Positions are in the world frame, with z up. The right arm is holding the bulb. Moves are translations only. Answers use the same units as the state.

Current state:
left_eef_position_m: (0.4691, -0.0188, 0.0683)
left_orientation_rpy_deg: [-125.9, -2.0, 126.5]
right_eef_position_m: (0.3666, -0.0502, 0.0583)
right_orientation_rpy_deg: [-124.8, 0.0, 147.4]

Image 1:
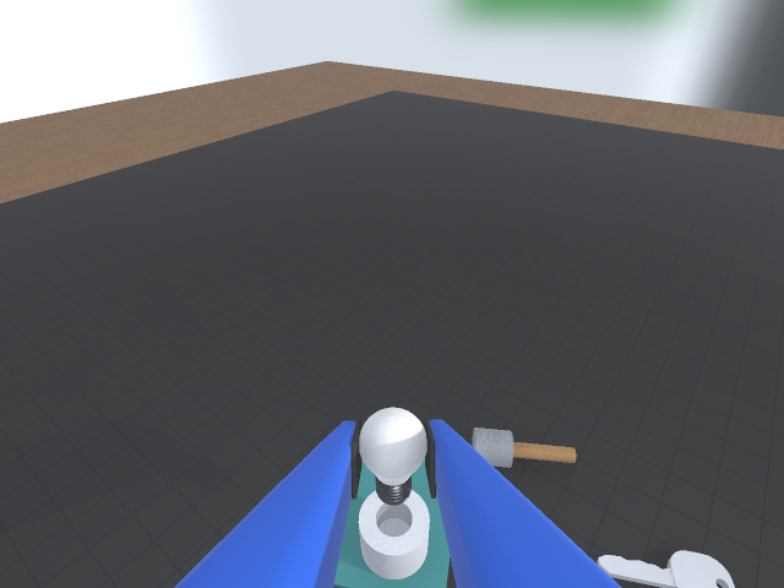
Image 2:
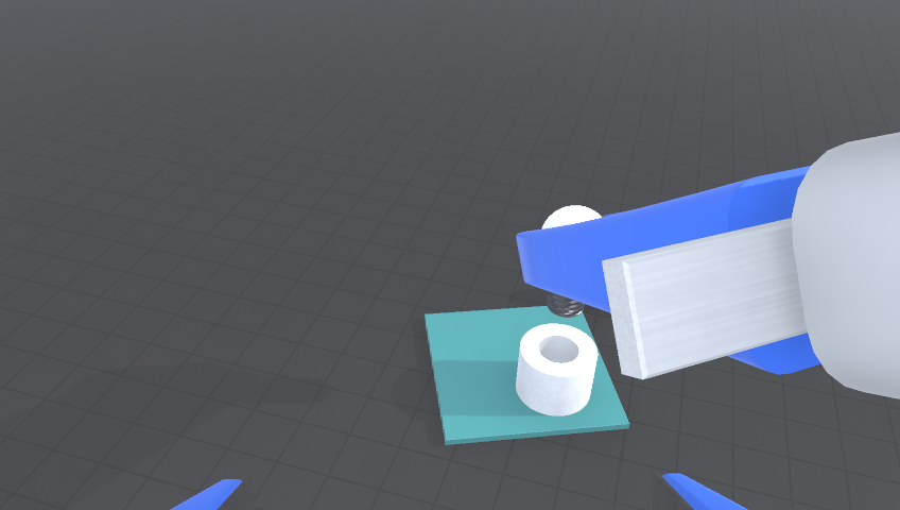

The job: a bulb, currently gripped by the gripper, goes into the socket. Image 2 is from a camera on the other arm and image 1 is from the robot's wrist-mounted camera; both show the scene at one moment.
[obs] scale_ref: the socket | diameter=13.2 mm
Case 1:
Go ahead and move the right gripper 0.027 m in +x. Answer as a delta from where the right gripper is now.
(0.0270, 0.0000, 0.0000)
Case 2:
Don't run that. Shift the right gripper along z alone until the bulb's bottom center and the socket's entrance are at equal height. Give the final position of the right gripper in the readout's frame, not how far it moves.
(0.3666, -0.0502, 0.0401)
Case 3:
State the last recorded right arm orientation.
[-124.8, 0.0, 147.4]
